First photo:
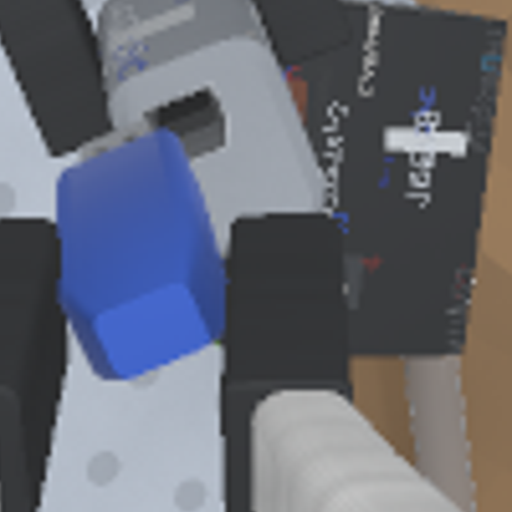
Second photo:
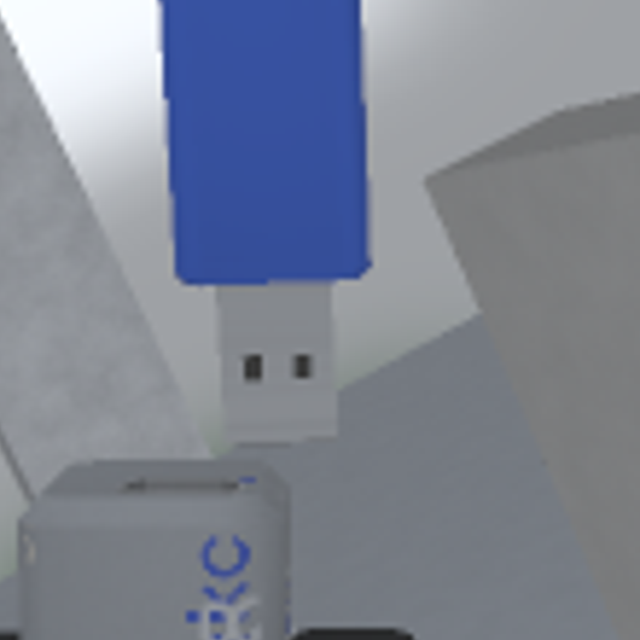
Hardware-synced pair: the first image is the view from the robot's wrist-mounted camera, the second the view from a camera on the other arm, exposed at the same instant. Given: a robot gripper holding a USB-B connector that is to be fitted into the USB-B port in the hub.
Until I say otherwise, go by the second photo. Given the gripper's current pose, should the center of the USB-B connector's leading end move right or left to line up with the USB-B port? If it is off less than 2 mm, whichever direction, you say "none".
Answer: Left

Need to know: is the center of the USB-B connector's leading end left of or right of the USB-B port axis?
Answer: Right

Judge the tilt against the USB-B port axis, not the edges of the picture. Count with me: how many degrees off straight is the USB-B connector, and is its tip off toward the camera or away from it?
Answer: 10 degrees, away from the camera.

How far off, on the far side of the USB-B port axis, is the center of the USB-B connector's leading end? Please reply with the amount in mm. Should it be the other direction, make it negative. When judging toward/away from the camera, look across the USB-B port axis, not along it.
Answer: -1.4

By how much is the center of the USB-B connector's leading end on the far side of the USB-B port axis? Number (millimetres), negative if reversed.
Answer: -1.4

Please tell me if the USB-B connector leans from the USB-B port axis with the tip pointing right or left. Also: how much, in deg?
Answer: Right, 3°
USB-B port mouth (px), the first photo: x=188, y=127
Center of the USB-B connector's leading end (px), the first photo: x=126, y=160
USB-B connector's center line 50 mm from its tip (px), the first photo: x=149, y=318
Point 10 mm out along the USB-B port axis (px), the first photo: x=198, y=166
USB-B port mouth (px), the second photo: x=180, y=486
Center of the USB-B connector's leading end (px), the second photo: x=282, y=430
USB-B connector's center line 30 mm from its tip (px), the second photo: x=261, y=17
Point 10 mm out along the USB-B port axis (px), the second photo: x=179, y=350
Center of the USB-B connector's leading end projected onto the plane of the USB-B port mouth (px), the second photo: x=282, y=487
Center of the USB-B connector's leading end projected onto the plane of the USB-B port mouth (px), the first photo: x=123, y=144
